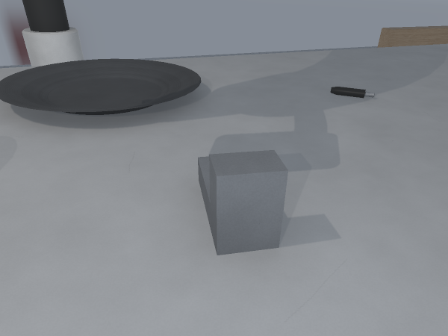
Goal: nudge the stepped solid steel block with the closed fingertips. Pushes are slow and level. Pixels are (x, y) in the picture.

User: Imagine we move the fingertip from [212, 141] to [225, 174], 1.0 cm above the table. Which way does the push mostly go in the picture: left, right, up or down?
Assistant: down

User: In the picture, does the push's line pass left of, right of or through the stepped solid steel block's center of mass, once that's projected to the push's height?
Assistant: Through it

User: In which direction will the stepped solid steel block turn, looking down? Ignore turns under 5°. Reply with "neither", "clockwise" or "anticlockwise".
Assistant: neither
